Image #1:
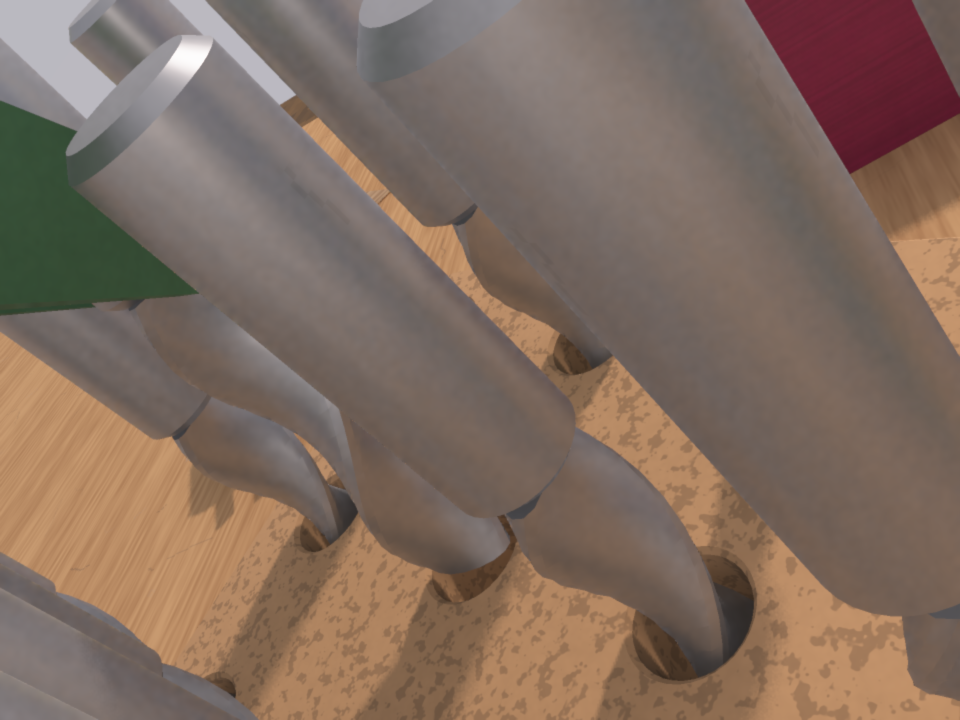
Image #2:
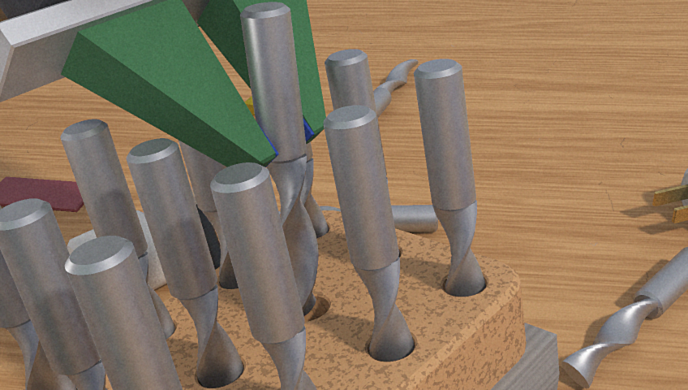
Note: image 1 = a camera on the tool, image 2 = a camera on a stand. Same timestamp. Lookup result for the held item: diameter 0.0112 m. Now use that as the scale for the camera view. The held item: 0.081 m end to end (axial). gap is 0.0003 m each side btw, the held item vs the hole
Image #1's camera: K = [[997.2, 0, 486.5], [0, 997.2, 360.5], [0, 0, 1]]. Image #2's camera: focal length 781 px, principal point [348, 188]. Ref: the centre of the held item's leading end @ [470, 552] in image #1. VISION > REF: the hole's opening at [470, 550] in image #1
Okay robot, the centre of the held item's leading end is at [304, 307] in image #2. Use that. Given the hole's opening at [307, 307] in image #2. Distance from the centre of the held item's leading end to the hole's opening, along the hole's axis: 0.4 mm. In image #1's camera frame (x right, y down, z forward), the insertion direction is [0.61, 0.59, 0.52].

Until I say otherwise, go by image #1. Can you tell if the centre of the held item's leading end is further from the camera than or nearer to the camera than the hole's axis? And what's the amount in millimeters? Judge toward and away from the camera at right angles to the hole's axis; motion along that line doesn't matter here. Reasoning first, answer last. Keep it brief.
Image #1: leading end at [470, 552], hole at [470, 550]
Image #2: leading end at [304, 307], hole at [307, 307]
Let g be the gap along the axis, d the offset away from image #1's camera, and s the offset downward in image #1
s ≈ 0.2 mm
In image #1 it looks -0.2 mm out along the axis: 0.79 g + 0.62 d = -0.2
In image #2 it looks -0.8 mm across the axis (right is positive): 0.93 d - 0.37 s = -0.8
Solving: g = 0.4 mm, d = -0.8 mm
Final answer: 0.8 mm nearer
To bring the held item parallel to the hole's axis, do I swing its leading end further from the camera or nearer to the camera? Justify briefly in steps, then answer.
If it were straight, the held item would be seen about 52° from end-on
It's seen about 56° from end-on
Its back end leans 56 - 52 = 4° further from the camera, so its leading end points nearer to the camera
Final answer: Further
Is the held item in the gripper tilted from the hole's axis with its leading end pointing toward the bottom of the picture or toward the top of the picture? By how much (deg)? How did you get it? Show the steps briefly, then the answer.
Leading end at [470, 552]
30 mm back along its center line: [272, 376]
If it were straight, that would be at [270, 392]
The difference has a component of 14.2 px toward the top of the picture
At about 10.81 px/mm, that's 14.2 / 10.81 = 1.3 mm
Its back end leans asin(1.3 / 30) = 2° that way, so its leading end points toward the bottom of the picture
Final answer: 2° down
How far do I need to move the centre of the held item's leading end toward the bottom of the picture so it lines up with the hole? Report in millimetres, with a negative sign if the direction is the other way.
-0.2
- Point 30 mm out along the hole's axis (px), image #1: [271, 391]
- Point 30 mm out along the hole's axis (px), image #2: [284, 209]
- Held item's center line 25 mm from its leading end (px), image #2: [293, 225]
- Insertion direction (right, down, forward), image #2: [0.17, 0.88, 0.44]
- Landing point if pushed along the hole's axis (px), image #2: [304, 308]
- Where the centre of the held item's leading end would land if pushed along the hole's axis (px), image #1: [473, 554]
